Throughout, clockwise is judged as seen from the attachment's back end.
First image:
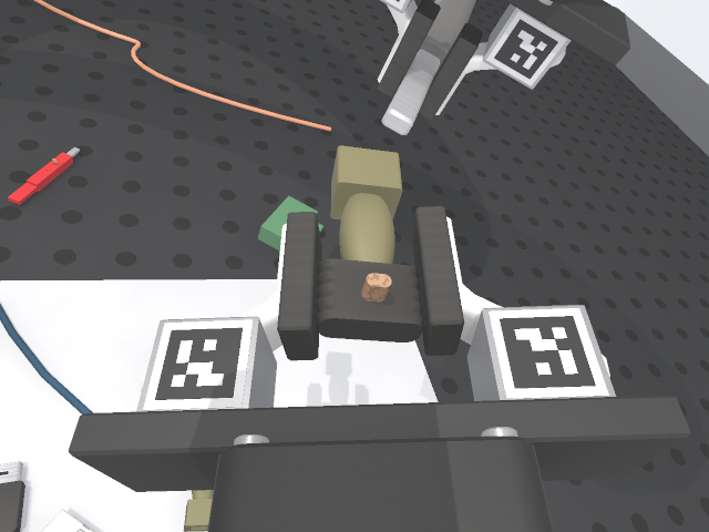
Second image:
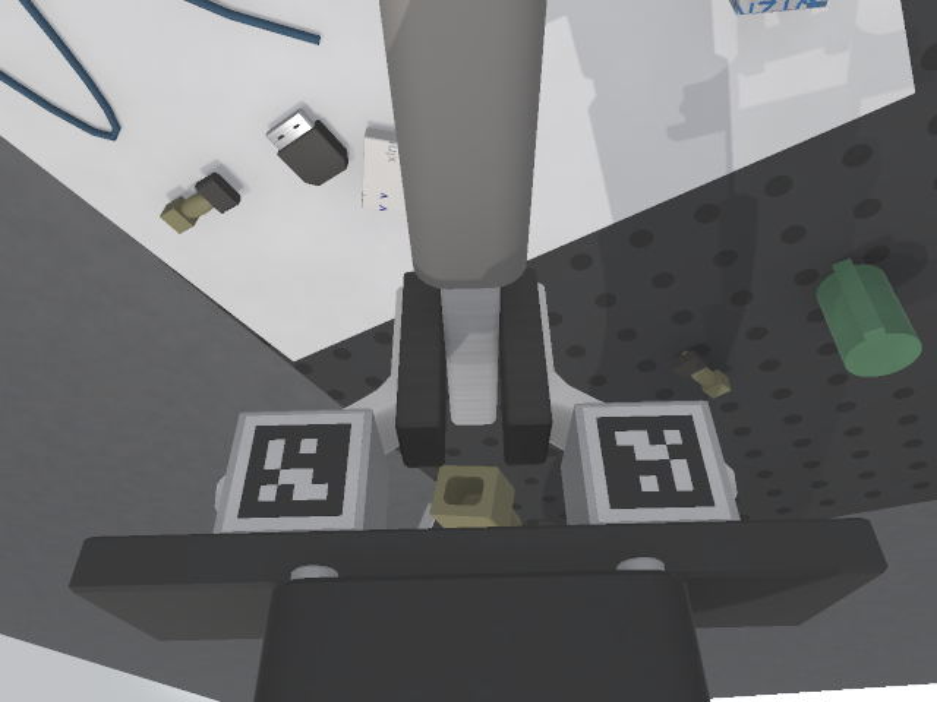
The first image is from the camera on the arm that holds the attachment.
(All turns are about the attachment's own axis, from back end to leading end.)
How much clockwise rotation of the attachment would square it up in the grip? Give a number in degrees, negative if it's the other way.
-12
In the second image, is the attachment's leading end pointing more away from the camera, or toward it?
Toward
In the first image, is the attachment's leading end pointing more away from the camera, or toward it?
Away
